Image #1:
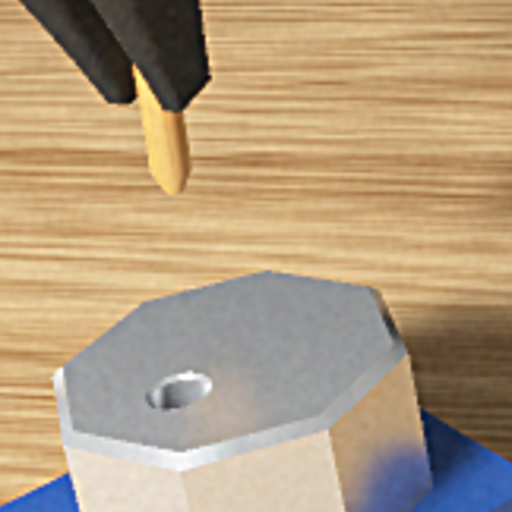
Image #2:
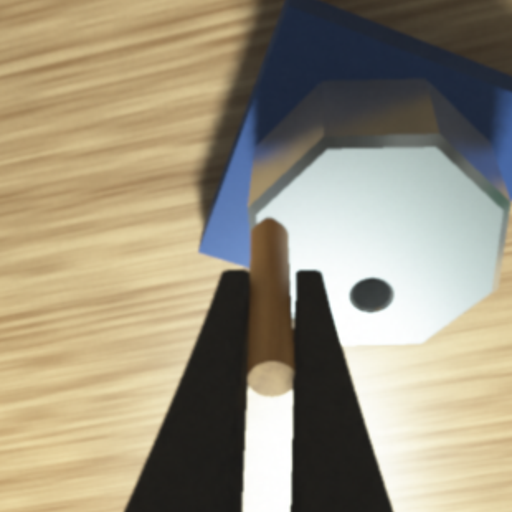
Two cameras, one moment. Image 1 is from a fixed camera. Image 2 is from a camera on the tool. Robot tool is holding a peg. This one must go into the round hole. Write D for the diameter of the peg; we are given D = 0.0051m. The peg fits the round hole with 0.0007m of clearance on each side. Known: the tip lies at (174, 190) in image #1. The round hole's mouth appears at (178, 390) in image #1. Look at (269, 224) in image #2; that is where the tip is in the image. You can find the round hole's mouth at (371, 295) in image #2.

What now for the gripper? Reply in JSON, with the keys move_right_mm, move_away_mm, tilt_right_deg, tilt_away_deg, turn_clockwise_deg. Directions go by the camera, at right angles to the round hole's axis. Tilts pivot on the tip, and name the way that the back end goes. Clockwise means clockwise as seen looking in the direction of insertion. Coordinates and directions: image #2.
{"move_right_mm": 14.9, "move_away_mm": 22.6, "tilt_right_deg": -3, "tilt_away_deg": 2, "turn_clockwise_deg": 0}
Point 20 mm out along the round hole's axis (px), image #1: (142, 240)
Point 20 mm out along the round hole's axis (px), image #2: (378, 381)
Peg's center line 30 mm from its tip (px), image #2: (271, 373)
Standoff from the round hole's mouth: 12.6 mm
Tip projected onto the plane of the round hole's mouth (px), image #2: (272, 176)
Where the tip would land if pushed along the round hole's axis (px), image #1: (195, 278)
